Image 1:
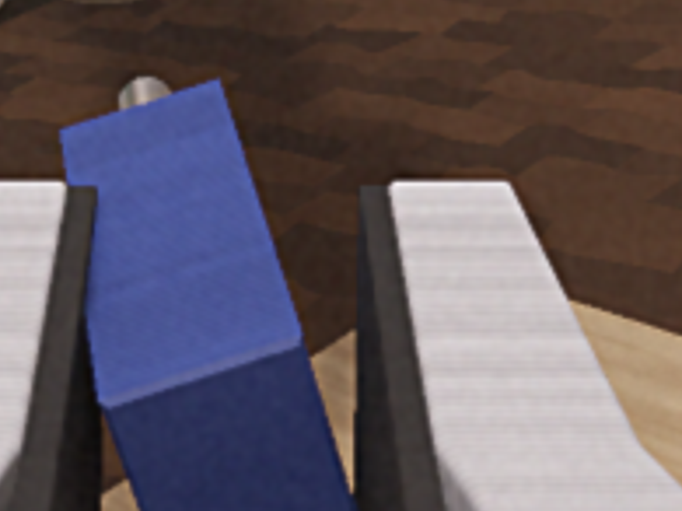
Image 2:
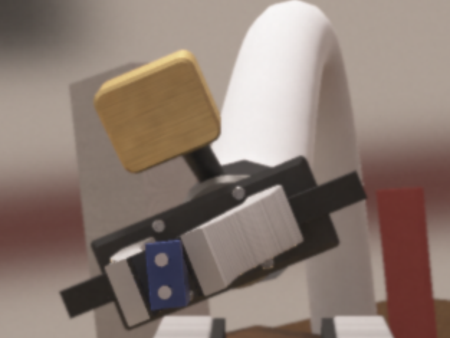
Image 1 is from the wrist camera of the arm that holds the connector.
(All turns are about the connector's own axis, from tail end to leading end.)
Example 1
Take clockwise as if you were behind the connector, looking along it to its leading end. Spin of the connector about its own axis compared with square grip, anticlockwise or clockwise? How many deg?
16 degrees anticlockwise
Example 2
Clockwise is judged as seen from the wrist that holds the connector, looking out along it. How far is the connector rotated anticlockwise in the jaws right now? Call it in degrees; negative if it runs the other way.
16
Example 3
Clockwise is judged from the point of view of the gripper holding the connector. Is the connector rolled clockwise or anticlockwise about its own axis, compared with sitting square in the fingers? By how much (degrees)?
16 degrees anticlockwise
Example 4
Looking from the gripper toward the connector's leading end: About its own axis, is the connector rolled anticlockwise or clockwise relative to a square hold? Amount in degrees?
16 degrees anticlockwise
